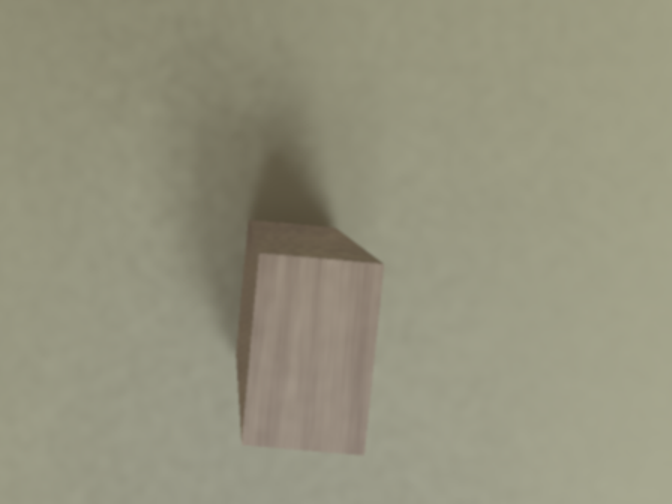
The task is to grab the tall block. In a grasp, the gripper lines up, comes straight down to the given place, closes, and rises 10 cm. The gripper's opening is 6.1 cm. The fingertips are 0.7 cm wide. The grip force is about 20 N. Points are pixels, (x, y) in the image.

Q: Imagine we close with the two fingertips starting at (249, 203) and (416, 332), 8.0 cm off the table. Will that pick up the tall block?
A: No
